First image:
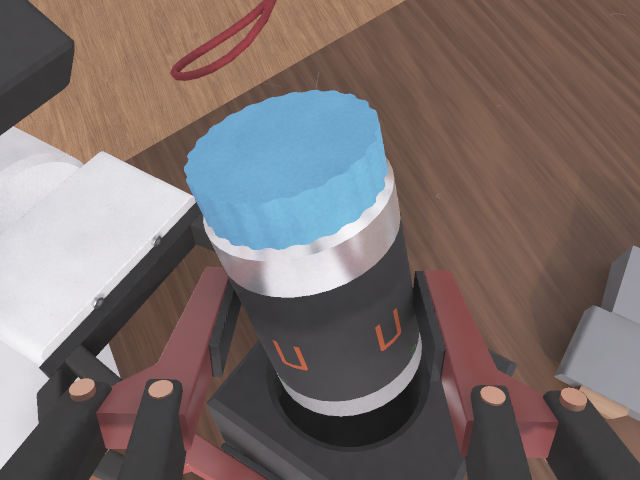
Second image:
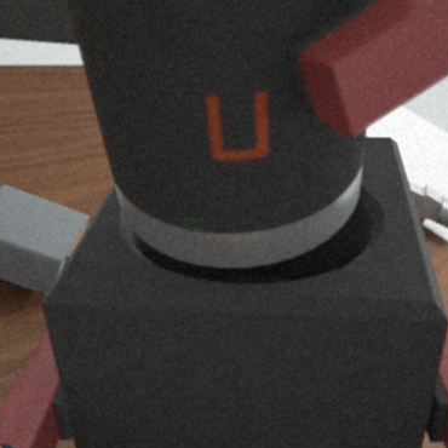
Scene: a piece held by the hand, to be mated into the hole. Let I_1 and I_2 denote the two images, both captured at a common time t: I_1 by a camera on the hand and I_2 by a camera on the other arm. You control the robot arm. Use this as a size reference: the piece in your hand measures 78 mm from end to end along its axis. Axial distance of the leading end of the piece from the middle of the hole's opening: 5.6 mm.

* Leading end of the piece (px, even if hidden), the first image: (348, 352)
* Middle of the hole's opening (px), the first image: (347, 367)
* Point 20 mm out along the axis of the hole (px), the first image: (349, 337)
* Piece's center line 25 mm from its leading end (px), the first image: (331, 300)
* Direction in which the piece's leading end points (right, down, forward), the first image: [0.23, 0.72, 0.65]
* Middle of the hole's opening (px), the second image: (251, 211)
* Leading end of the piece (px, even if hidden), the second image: (239, 187)
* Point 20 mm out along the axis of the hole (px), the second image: (251, 111)
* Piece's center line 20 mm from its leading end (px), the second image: (232, 95)
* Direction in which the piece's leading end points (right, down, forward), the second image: [0.05, 0.65, 0.76]
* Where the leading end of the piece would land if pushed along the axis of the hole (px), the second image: (239, 213)
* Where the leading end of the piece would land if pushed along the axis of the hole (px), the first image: (348, 360)
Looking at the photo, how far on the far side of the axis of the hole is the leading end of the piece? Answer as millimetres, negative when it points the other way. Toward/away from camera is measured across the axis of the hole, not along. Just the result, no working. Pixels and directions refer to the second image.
-1
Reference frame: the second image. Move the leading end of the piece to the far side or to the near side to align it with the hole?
Far side
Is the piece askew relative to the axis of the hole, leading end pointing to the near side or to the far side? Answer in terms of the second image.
Far side
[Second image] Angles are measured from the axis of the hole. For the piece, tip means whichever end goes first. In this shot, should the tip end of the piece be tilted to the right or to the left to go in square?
It should be tilted to the left.
